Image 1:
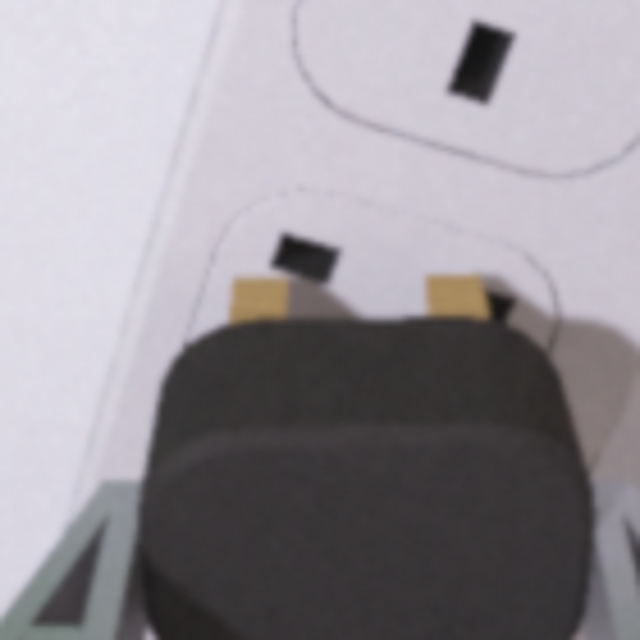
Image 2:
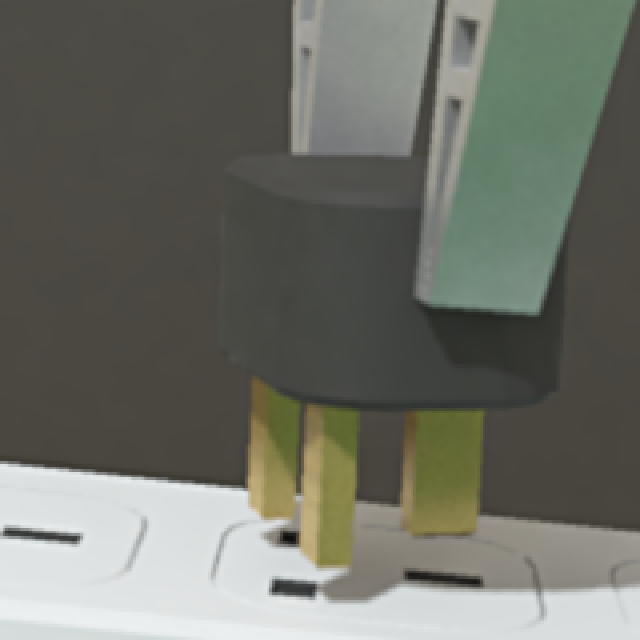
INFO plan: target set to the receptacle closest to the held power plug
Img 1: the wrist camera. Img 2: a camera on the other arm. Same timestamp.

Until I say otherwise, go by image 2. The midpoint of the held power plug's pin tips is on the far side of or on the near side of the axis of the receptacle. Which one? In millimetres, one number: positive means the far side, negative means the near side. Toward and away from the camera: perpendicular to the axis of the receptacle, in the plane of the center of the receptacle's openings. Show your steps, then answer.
Image 2: leading end at (376, 535), receptacle at (379, 571)
Image 1: leading end at (356, 359), receptacle at (368, 347)
Let g be the gap along the axis, d the offset away from image 2's camera, and s the offset to the right in image 2
s ≈ -0.7 mm
In image 2 it looks 4.1 mm out along the axis: 0.97 g + 0.26 d = 4.1
In image 1 it looks -1.4 mm across the axis (right is positive): 0.94 d - 0.35 s = -1.4
Solving: g = 4.7 mm, d = -1.7 mm
=> -1.7

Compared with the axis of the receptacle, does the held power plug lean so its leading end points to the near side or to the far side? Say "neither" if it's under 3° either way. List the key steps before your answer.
If it were straight, the held power plug would be seen about 76° from end-on
It's seen about 76° from end-on
Its tail end leans 76 - 76 = 0°
=> neither

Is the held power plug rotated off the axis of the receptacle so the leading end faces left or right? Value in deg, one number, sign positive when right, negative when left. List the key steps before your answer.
Leading end at (376, 535)
30 mm back along its center line: (389, 276)
If it were straight, that would be at (405, 278)
The difference has a component of 16.7 px left
At about 8.86 px/mm, that's 16.7 / 8.86 = 1.9 mm
Its tail end leans asin(1.9 / 30) = 4° that way, so its leading end points right
=> 4

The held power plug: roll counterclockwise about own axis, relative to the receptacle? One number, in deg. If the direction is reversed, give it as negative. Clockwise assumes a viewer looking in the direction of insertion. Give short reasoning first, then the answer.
Across its leading end, its midline runs from (280, 538) to (470, 532)
Matched to the receptacle, that would run from (276, 530) to (476, 540)
So it's rolled about 18° counterclockwise
=> 18

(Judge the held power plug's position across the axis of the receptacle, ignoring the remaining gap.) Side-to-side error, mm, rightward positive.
-0.7 mm

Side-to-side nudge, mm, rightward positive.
0.7 mm

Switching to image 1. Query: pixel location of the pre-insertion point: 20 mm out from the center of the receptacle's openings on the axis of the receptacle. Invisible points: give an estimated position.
(370, 445)

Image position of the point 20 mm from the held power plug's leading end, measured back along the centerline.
(361, 453)

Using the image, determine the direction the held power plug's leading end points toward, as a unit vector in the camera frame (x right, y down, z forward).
[-0.03, -0.33, 0.94]

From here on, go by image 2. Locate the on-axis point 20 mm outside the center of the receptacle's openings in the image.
(398, 402)

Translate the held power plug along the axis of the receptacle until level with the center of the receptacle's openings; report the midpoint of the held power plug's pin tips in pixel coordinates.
(372, 575)

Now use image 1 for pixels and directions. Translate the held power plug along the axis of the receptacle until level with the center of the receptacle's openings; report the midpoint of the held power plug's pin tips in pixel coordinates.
(356, 338)
